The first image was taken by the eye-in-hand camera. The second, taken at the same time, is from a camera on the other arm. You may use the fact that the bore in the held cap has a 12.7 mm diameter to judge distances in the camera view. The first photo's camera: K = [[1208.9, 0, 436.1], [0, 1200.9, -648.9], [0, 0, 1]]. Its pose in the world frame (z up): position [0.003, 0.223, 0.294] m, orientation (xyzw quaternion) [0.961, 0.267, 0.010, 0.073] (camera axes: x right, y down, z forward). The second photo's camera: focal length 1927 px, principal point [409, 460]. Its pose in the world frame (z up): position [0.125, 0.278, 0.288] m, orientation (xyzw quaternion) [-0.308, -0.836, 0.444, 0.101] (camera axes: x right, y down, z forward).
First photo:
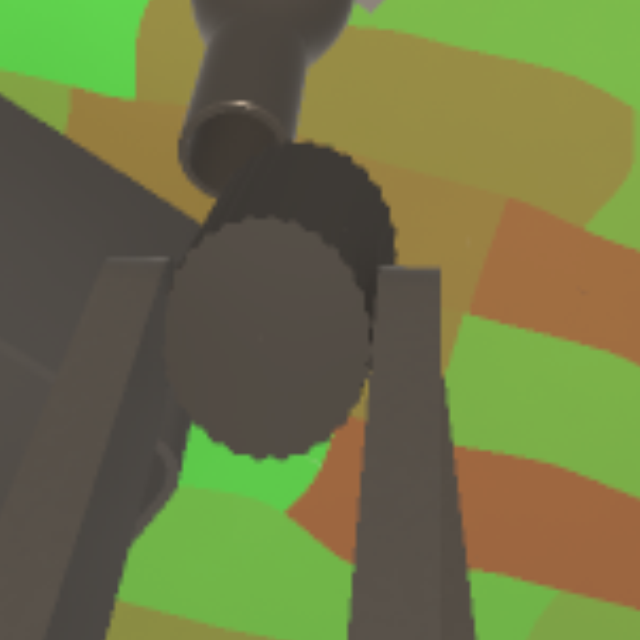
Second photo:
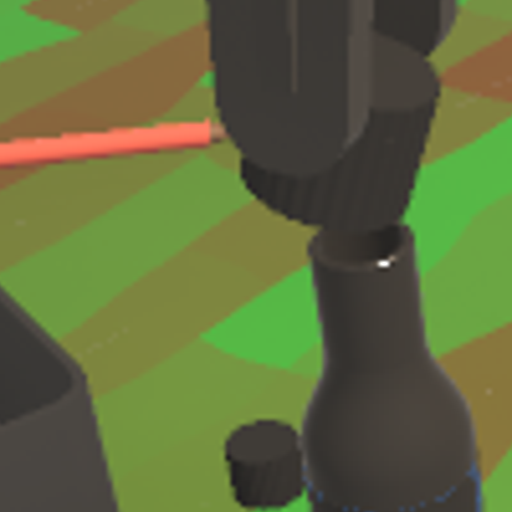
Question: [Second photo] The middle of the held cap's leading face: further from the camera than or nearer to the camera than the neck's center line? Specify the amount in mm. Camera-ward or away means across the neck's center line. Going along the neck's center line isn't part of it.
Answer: nearer, 7.5 mm
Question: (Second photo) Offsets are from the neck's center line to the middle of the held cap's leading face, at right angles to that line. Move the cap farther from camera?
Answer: Yes
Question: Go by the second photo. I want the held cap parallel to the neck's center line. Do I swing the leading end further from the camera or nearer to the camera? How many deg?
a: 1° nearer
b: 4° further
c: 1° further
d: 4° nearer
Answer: d
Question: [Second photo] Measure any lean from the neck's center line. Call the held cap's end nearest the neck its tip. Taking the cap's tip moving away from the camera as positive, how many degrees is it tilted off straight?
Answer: 4°
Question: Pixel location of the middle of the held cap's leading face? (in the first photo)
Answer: [302, 244]
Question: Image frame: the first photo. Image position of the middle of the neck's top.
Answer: [234, 154]
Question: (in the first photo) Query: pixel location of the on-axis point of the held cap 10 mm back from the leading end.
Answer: [274, 314]
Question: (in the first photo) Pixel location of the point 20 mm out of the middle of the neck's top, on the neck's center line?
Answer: [187, 358]
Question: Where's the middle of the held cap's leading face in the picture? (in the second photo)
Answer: [324, 184]
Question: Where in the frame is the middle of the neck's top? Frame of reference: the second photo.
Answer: [360, 240]
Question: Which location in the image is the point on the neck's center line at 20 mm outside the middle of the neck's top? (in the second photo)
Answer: [335, 57]
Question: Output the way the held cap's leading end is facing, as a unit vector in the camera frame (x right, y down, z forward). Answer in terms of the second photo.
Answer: [-0.24, 0.77, 0.60]
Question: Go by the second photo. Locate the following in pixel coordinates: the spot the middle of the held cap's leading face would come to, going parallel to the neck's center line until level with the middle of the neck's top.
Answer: [338, 281]
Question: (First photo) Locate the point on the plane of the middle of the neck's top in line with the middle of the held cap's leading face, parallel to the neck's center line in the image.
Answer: [317, 146]
